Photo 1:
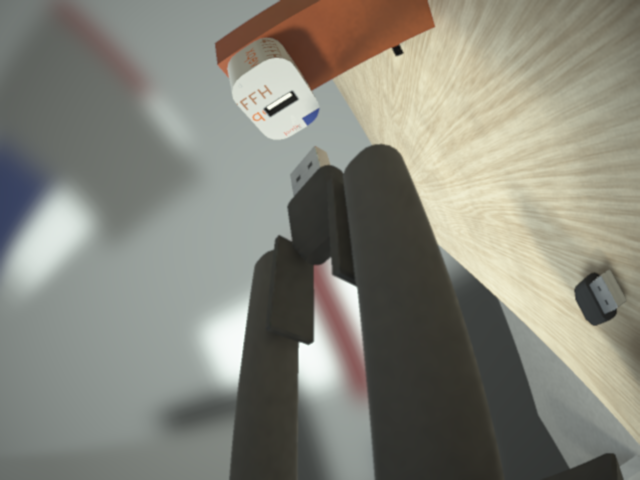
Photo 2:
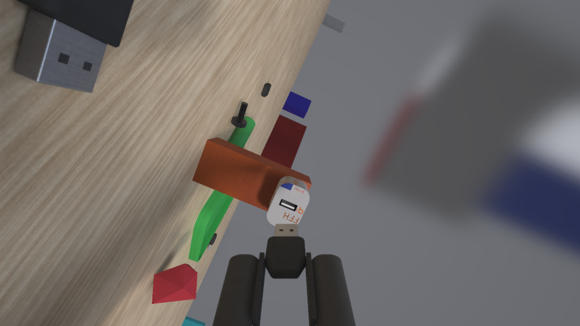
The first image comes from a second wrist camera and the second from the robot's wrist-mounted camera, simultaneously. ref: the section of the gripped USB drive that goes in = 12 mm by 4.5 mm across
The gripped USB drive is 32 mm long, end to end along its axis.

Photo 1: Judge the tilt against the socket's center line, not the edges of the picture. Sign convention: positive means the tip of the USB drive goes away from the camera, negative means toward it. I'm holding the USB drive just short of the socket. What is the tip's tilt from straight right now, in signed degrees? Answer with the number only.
8

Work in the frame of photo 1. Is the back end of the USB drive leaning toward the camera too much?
Yes

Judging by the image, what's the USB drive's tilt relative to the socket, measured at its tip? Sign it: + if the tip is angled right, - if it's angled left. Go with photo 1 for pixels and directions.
5°

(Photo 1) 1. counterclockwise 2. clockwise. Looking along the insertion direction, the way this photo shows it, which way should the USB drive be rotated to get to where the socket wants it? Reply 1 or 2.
2
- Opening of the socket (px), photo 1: (281, 103)
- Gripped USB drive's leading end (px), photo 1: (307, 163)
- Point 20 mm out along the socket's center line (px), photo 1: (294, 136)
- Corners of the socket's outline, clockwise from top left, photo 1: (262, 108), (292, 90), (299, 99), (270, 117)
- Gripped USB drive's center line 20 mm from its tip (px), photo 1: (319, 211)
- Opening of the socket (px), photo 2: (288, 205)
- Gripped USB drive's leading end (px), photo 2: (286, 227)
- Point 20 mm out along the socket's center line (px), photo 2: (288, 217)
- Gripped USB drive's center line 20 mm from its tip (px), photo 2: (285, 253)
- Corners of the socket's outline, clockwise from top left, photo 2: (281, 198), (297, 205), (295, 211), (278, 204)
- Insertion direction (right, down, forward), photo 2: [0.00, -0.18, 0.98]
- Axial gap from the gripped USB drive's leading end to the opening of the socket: 33.7 mm
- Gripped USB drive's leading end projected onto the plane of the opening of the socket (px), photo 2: (287, 204)
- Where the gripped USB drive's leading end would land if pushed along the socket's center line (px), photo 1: (282, 102)

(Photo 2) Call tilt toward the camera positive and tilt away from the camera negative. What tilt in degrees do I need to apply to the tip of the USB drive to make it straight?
-10°
